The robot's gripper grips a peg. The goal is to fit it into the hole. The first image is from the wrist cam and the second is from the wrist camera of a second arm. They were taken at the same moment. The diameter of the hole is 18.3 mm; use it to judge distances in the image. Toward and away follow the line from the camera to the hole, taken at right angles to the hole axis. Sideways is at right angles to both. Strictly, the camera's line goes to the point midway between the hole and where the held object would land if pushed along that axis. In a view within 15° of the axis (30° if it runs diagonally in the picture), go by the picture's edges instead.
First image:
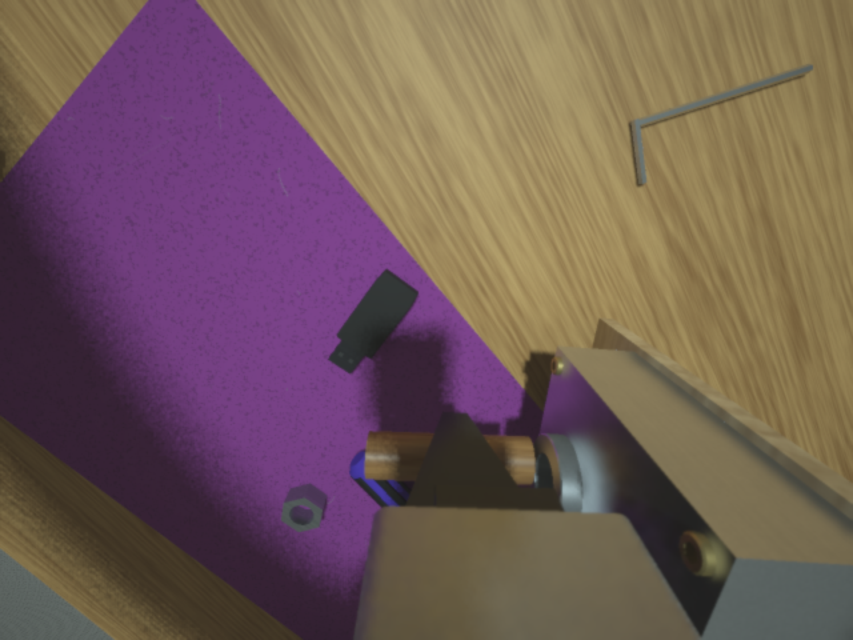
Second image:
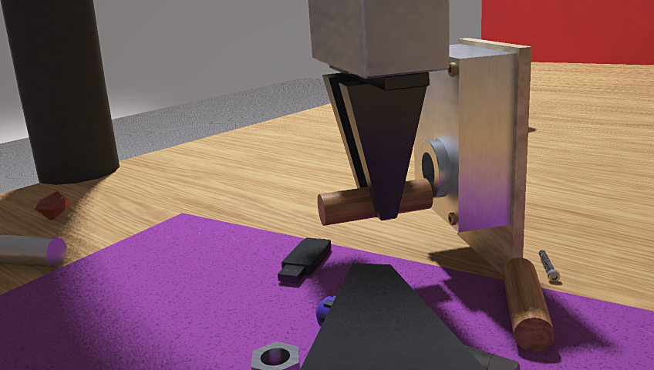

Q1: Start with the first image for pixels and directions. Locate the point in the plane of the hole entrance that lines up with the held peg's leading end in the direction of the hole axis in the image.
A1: (532, 460)

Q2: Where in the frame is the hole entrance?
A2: (543, 482)

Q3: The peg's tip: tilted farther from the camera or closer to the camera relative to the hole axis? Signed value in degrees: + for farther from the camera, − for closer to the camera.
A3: -2

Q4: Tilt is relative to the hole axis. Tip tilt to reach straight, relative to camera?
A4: 2° away from the camera.

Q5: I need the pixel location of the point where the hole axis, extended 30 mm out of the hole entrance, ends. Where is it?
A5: (452, 476)

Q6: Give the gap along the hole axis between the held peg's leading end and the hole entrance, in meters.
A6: 0.0015 m

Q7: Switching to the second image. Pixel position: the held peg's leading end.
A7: (426, 193)

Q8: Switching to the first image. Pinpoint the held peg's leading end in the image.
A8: (528, 460)

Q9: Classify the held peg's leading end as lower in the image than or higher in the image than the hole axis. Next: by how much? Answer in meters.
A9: Higher, 0.0067 m

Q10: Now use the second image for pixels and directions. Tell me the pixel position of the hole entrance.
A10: (427, 169)

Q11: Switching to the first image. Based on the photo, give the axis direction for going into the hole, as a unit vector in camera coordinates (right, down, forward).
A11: [1.00, 0.08, 0.03]

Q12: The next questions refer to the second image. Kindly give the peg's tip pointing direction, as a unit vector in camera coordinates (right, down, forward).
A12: [0.97, -0.14, 0.21]

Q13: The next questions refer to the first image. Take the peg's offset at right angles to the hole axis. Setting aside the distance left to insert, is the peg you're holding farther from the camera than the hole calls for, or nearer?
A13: Farther

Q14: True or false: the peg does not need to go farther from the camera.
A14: True

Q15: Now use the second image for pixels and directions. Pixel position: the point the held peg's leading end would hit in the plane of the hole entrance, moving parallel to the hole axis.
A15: (429, 193)

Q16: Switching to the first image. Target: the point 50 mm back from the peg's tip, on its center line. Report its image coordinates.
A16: (389, 455)

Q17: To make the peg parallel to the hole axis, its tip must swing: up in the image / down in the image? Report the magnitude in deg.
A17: Down, 2°

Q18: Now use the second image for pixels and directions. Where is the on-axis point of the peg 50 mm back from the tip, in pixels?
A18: (335, 207)

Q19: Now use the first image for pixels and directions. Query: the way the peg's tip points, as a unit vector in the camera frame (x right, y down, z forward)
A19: [1.00, 0.04, 0.01]
